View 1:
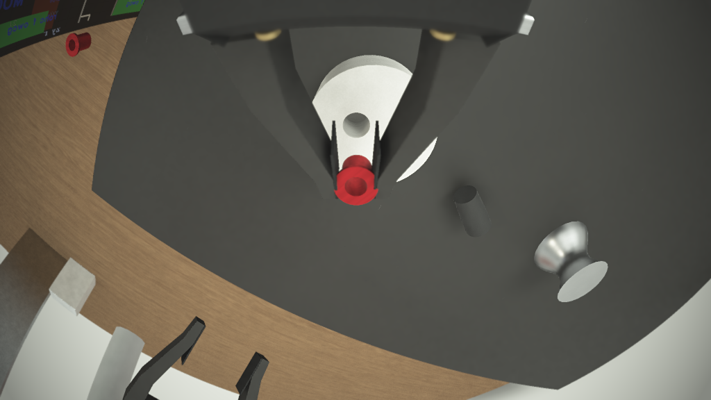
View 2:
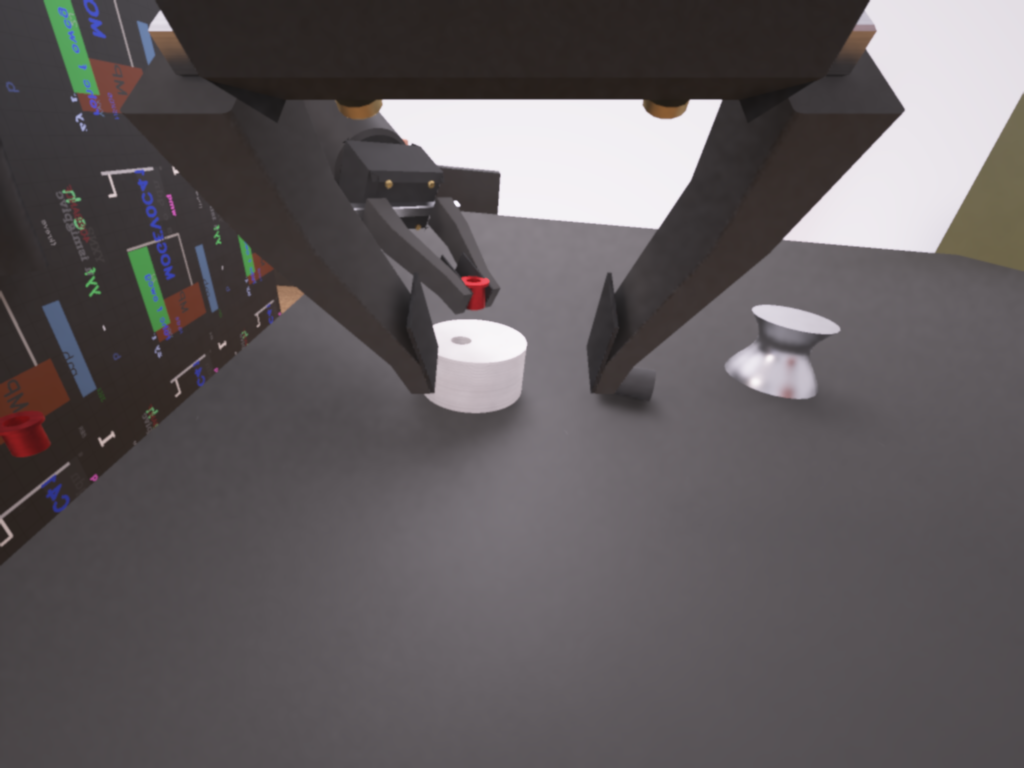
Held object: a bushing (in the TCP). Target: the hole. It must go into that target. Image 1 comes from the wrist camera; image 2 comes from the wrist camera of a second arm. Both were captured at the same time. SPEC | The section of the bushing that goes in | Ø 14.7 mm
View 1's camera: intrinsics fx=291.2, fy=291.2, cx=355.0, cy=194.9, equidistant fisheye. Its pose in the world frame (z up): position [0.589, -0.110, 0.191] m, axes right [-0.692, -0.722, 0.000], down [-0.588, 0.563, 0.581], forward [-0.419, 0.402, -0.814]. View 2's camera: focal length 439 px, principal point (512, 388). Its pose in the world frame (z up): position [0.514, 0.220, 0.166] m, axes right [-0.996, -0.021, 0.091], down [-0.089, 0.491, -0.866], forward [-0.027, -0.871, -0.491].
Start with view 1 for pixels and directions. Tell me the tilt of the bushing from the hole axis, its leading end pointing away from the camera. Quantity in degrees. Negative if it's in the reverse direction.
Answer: 2.1
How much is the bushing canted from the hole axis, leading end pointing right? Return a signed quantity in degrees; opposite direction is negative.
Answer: 1.7
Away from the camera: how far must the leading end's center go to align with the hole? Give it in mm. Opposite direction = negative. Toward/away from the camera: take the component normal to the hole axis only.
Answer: -11.2
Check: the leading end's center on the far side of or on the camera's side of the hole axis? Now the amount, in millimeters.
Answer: 11.2 mm to the far side
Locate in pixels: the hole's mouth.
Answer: (356, 125)
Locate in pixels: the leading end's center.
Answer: (357, 168)
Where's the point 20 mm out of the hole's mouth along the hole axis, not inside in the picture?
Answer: (356, 140)
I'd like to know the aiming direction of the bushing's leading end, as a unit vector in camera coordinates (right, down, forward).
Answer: [0.03, -0.55, 0.83]
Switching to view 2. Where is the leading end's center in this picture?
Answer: (473, 306)
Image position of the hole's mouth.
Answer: (461, 340)
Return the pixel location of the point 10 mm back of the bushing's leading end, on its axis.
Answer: (473, 292)
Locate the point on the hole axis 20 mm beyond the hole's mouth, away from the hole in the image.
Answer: (462, 313)
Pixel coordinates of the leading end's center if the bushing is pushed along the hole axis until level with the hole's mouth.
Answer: (471, 345)
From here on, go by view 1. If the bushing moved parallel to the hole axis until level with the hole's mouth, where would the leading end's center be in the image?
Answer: (356, 143)
